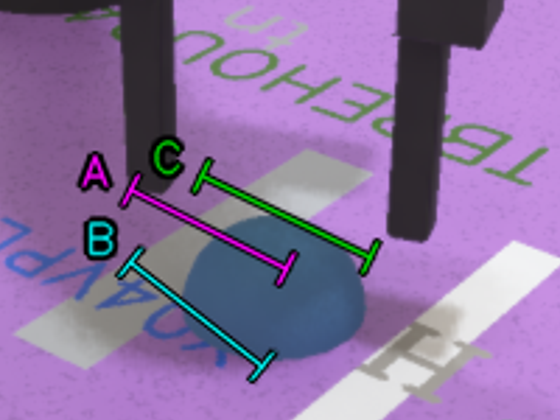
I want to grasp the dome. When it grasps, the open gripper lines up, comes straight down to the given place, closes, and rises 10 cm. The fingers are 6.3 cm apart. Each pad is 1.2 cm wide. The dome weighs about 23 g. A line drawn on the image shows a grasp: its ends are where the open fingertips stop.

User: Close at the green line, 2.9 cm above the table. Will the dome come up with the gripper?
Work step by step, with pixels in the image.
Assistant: Open fingertips: [201, 175] and [370, 257]
Way in: clear.
Between the pads: nothing. They close 0.3 cm short of it.
Answer: No.
